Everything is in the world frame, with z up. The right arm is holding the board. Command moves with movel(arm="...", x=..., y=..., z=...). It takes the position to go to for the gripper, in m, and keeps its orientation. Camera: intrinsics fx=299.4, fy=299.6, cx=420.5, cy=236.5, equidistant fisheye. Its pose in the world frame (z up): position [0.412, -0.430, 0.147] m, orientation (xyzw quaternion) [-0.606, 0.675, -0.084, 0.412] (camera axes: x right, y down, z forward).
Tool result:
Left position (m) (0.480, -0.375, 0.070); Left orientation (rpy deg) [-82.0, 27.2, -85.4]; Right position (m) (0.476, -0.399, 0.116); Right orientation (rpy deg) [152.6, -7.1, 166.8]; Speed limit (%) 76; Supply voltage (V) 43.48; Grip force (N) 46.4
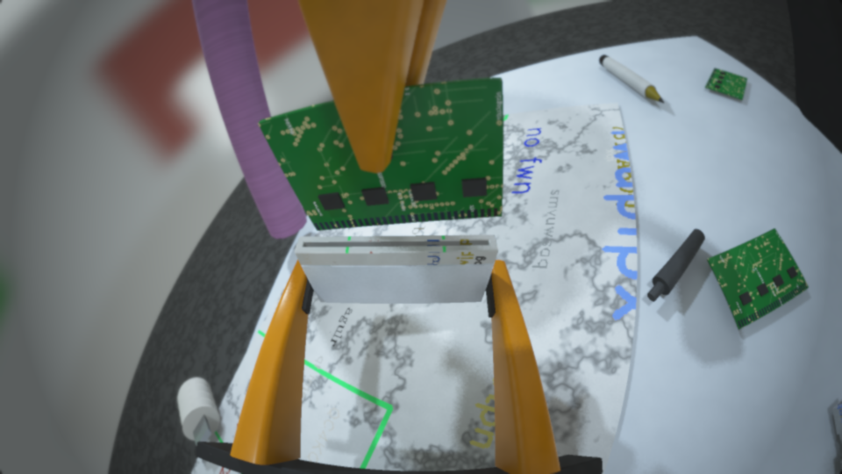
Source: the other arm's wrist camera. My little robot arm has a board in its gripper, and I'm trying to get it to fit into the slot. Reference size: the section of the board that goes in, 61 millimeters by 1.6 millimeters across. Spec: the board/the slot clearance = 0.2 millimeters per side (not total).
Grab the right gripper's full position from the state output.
(0.476, -0.399, 0.116)
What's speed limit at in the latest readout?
76%
